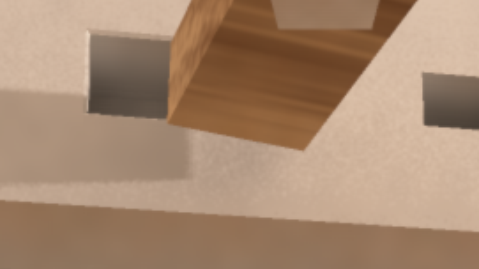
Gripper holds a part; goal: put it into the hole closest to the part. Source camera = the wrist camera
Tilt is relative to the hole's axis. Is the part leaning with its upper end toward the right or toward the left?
Its upper end is leaning toward the right.
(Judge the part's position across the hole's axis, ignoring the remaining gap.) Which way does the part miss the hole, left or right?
right
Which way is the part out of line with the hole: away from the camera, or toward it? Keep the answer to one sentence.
It is out of line toward the camera.
